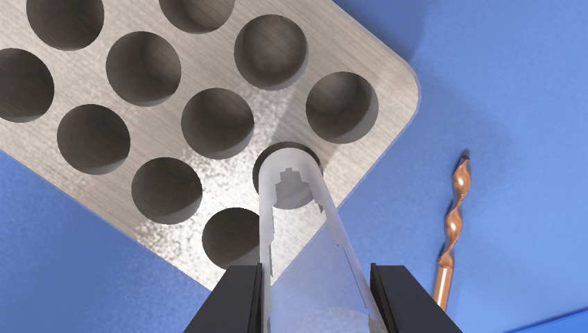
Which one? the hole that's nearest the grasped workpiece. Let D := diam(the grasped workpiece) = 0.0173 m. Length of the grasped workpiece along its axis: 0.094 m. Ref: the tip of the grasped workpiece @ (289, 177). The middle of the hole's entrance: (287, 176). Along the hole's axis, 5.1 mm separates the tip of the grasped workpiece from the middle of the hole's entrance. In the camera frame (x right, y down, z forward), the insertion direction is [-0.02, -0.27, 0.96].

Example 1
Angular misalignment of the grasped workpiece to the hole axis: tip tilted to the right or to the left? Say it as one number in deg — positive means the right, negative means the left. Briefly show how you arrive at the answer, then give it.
Tip at (289, 177)
50 mm back along its center line: (303, 242)
If it were straight, that would be at (293, 248)
The difference has a component of 9.8 px to the right
At about 5.05 px/mm, that's 9.8 / 5.05 = 1.9 mm
Its tail end leans asin(1.9 / 50) = 2° that way, so its tip points to the left
Answer: -2

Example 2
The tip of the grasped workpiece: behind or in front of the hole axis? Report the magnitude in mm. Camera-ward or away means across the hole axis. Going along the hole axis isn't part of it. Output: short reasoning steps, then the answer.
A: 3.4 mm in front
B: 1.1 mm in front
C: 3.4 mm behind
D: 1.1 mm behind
Tip at (289, 177), hole at (287, 176)
Gap along the axis ≈ 5.1 mm
Pushed straight in, it lands at (289, 172)
Its miss has a component of 3.8 px toward the viewer
Scale that way ≈ 3.34 px/mm
Offset = 3.8 / 3.34 = 1.1 mm
Answer: B

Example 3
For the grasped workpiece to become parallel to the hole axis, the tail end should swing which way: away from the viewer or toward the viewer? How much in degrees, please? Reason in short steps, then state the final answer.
If it were straight, the grasped workpiece would be seen about 17° from end-on
It's seen about 15° from end-on
Its tail end leans 17 - 15 = 2° toward the viewer, so its tip points away from the viewer
Answer: Away, 2°

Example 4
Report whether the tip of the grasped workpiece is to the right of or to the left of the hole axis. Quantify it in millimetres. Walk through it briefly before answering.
Tip at (289, 177), hole at (287, 176)
Gap along the axis ≈ 5.1 mm
Pushed straight in, it lands at (289, 172)
Its miss has a component of 1.5 px to the right
Scale that way ≈ 3.48 px/mm
Offset = 1.5 / 3.48 = 0.4 mm
Answer: Right, 0.4 mm
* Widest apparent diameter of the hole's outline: 71 px
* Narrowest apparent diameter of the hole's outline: 68 px
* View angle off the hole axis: 16°
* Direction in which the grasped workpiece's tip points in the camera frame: [-0.06, -0.24, 0.97]
